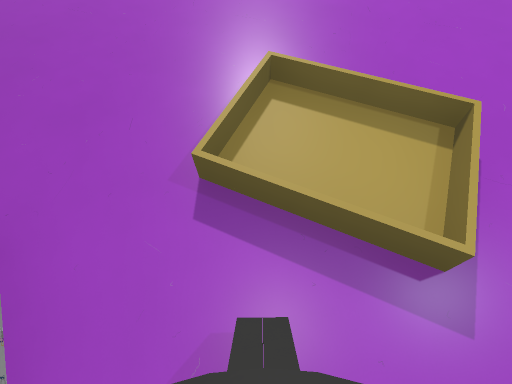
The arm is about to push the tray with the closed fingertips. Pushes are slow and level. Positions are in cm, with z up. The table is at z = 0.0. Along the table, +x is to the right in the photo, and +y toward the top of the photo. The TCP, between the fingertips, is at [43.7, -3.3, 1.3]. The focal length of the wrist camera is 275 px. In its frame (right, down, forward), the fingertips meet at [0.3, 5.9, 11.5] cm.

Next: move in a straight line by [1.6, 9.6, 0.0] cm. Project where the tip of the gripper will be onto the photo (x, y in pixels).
[287, 154]

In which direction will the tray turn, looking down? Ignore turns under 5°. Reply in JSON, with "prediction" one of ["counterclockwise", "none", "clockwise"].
{"prediction": "clockwise"}
